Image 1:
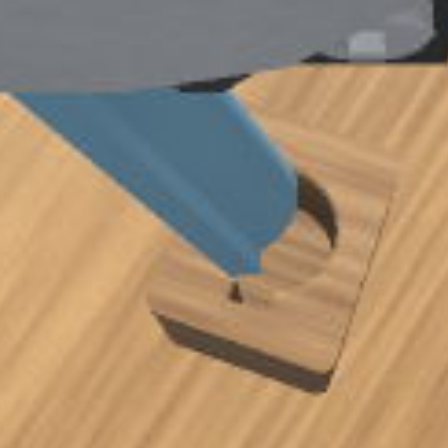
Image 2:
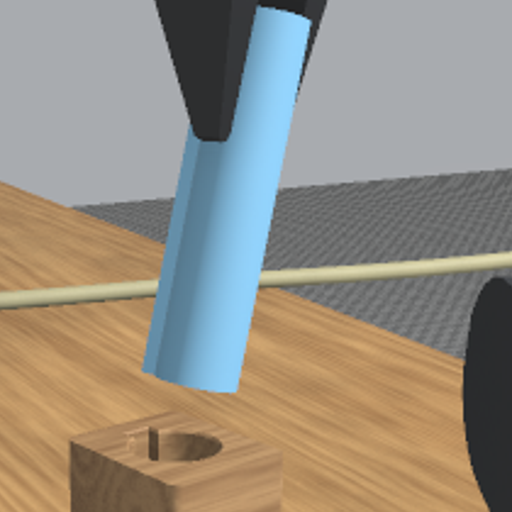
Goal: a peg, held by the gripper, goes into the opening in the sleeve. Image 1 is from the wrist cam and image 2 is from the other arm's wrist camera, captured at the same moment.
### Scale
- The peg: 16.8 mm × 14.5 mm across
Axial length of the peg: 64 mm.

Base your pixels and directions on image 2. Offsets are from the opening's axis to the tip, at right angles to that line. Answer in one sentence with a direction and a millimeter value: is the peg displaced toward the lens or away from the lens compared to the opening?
It is displaced 3 mm away from the lens.

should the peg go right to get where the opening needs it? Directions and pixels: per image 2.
no

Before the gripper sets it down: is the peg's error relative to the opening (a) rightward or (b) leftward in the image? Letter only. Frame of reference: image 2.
a

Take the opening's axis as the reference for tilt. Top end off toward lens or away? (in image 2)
away

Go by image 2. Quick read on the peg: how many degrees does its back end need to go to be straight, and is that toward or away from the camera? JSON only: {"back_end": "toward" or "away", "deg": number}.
{"back_end": "toward", "deg": 11}

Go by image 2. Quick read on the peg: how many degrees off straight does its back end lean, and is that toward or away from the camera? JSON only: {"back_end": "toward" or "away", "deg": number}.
{"back_end": "away", "deg": 11}

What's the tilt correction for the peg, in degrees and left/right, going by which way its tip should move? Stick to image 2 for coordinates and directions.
11° right
